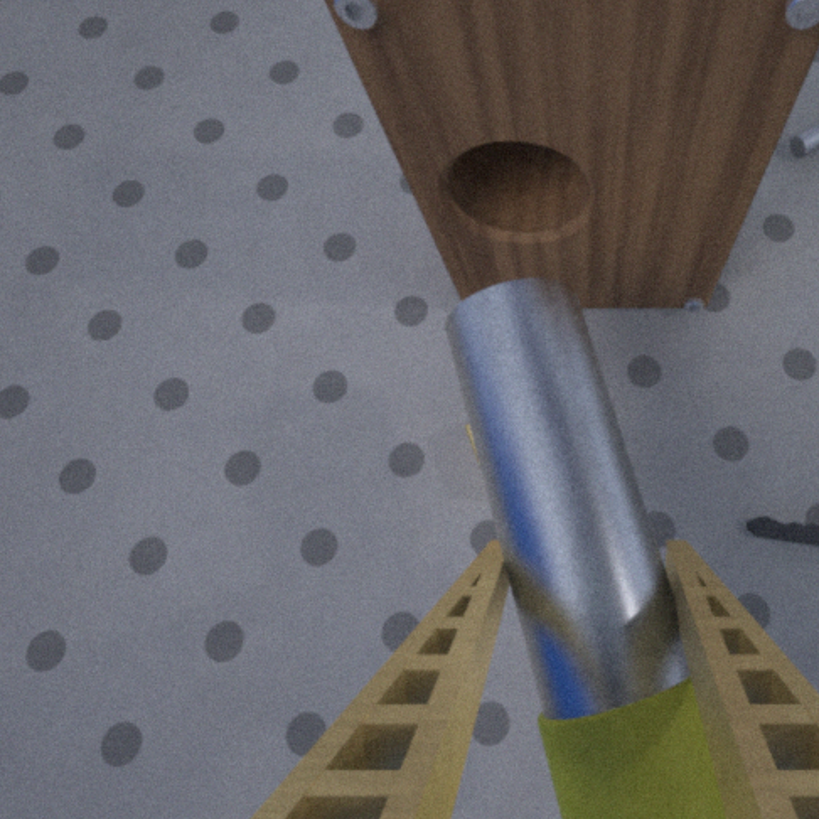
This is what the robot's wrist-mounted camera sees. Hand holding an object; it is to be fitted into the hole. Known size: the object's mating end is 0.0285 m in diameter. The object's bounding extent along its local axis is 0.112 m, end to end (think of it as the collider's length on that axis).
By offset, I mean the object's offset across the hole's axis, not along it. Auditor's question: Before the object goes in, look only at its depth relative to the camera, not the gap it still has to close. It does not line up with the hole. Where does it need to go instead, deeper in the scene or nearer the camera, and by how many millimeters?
Deeper in the scene, 6.6 mm
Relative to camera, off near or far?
Near
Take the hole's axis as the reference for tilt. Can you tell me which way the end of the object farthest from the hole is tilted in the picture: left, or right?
Right
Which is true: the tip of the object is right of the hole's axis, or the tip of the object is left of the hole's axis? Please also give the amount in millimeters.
Left, 0.4 mm
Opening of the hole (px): [519, 199]
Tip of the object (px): [512, 316]
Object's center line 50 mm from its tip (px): [579, 548]
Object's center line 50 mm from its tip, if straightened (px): [503, 559]
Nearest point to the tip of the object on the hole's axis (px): [514, 329]
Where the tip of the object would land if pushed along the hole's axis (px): [517, 180]
